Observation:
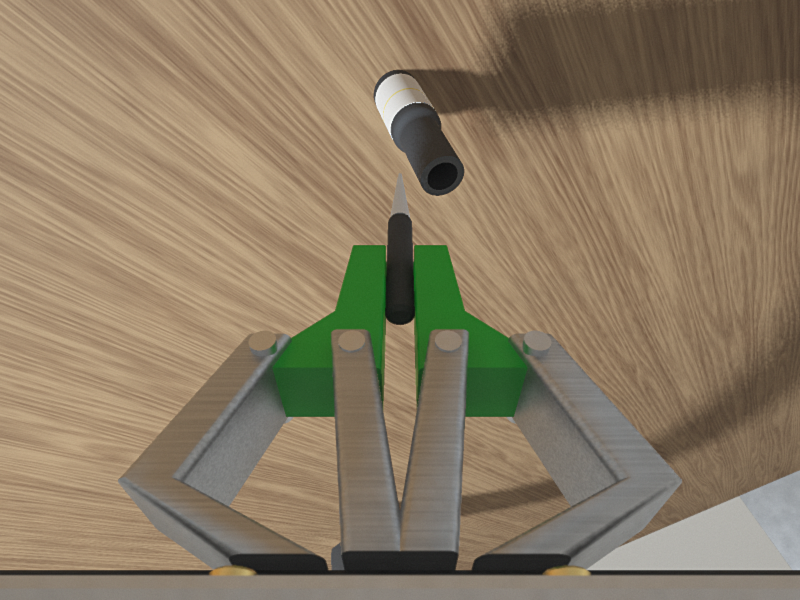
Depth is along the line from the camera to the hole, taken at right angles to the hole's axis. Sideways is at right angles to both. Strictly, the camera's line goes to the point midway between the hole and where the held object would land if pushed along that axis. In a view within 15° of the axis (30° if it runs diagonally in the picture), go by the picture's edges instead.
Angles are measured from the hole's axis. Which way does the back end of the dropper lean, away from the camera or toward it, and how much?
Toward the camera, 11.2 degrees.
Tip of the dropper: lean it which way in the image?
Left
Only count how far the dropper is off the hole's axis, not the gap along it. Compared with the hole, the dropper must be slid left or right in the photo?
Right
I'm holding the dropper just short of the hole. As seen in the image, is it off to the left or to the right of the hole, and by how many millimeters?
To the left, 11 mm
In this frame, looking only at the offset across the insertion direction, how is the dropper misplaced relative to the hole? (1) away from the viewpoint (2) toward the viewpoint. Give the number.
2
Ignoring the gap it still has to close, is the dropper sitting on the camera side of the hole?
Yes
